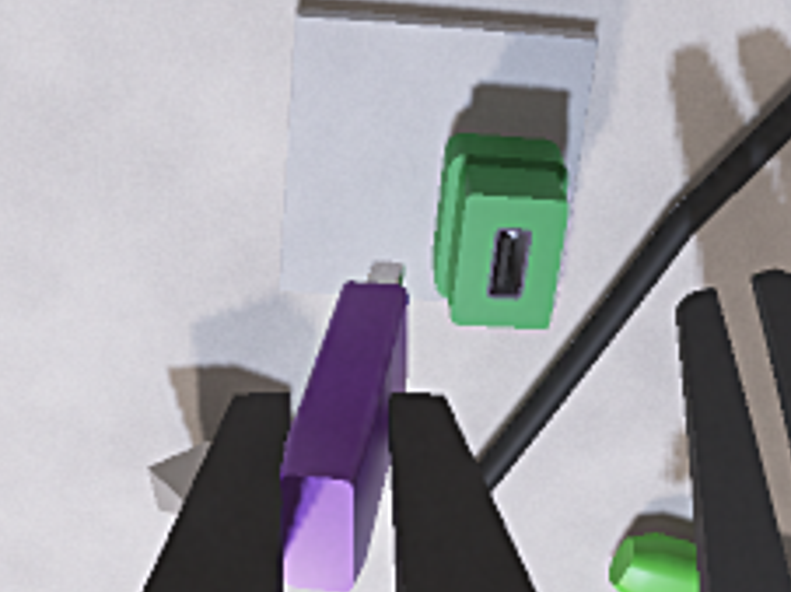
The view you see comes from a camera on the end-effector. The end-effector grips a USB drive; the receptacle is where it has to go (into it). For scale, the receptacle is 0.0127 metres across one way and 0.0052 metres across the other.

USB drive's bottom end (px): (387, 297)
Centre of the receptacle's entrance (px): (509, 264)
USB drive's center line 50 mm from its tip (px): (322, 517)
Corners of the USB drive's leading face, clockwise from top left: (372, 259), (403, 261), (402, 334), (372, 331)
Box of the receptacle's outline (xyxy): [490, 230, 528, 296]
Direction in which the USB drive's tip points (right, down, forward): [0.18, -0.44, 0.88]
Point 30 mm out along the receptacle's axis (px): (530, 353)
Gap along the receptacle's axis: 37 mm
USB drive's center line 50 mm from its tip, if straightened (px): (399, 516)
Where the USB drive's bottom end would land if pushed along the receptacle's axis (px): (381, 192)

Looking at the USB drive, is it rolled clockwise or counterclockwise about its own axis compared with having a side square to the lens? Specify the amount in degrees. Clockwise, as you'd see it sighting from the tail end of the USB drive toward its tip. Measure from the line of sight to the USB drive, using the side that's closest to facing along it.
Counterclockwise, 13.4°

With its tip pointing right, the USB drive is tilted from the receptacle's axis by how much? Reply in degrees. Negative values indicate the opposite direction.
9.8

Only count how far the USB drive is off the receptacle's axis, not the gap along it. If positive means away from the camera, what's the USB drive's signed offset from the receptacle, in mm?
-18 mm

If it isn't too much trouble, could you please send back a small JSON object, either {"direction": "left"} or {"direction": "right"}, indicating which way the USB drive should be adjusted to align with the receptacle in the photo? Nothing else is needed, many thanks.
{"direction": "right"}

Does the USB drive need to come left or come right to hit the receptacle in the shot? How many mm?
Right, 20 mm
